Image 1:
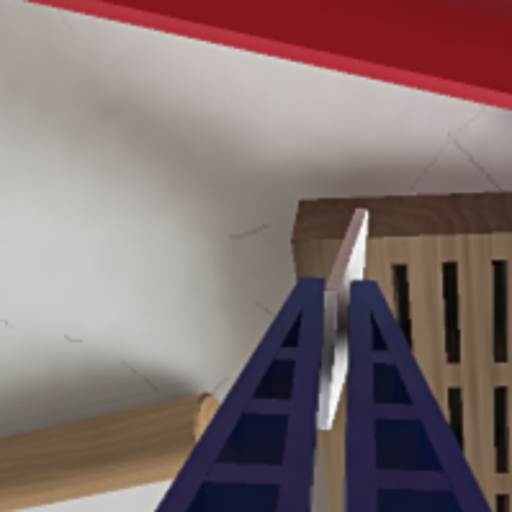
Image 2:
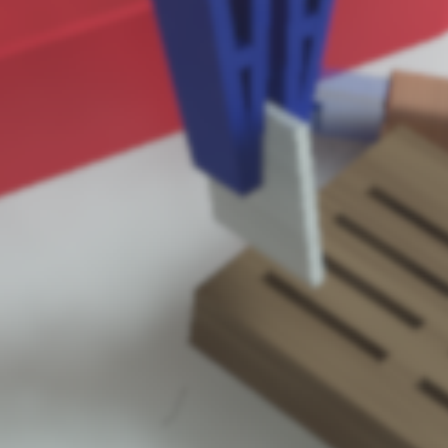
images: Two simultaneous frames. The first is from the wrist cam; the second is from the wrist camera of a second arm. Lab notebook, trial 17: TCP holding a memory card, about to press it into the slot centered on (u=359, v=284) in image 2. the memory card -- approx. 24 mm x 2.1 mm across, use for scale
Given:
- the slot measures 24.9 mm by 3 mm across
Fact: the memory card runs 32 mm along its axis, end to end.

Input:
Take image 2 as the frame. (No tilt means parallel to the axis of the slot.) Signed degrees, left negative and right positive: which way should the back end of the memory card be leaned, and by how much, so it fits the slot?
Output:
+11.9°
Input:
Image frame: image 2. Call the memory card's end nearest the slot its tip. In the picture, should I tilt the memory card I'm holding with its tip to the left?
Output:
Yes
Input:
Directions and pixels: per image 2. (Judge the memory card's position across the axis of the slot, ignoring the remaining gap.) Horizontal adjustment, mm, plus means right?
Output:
16 mm
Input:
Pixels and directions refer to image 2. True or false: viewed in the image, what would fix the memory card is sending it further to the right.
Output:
True
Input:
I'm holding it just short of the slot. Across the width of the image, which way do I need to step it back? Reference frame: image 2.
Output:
To the right.
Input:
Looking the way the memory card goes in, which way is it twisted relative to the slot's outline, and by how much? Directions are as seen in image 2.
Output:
Clockwise, 7.6°
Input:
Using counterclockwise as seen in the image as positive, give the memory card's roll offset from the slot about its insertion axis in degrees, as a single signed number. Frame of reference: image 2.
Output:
-7.6
